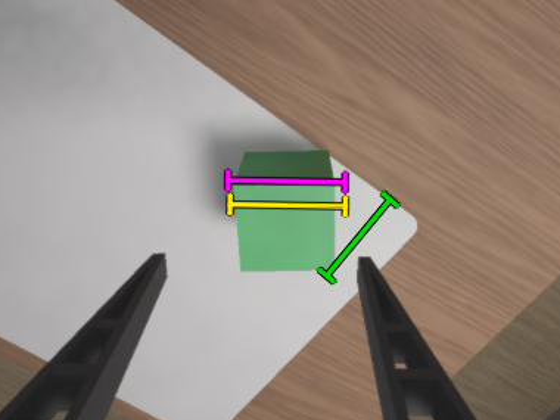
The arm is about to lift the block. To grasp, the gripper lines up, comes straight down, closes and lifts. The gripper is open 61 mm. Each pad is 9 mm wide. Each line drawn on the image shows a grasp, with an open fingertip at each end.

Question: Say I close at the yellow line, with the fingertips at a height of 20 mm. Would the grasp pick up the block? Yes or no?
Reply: Yes
